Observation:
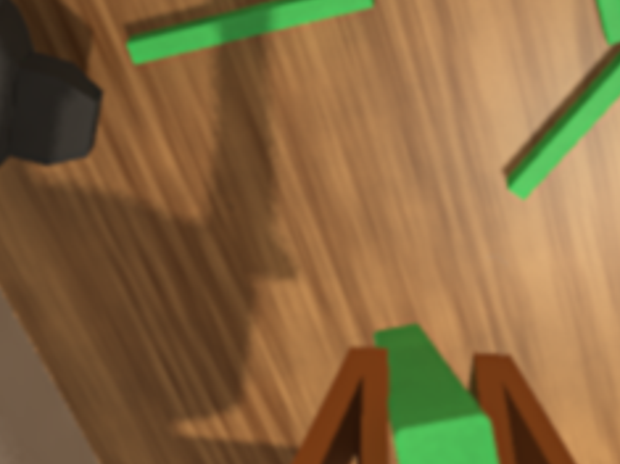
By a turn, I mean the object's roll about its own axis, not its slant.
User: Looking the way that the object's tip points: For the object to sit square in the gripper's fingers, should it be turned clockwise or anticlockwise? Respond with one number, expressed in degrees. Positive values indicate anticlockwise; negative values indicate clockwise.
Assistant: -14
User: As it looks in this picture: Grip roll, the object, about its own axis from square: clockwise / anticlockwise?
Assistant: anticlockwise
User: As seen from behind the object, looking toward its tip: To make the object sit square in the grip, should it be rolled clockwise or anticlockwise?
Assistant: clockwise
